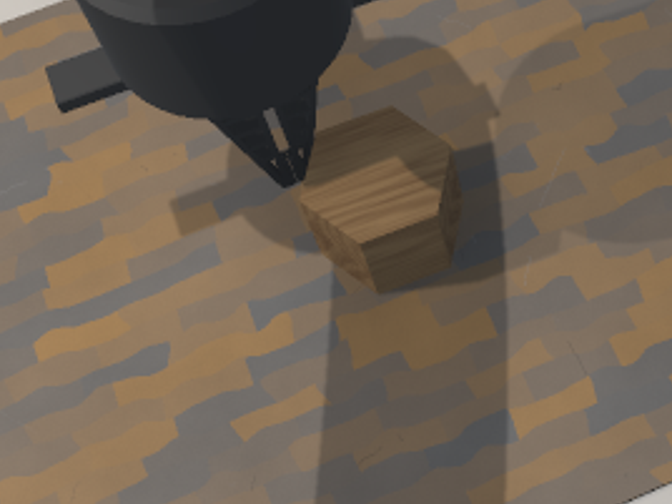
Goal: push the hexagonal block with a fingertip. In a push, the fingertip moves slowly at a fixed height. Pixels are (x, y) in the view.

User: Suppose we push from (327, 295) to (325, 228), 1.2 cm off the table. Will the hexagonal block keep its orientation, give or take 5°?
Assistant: No
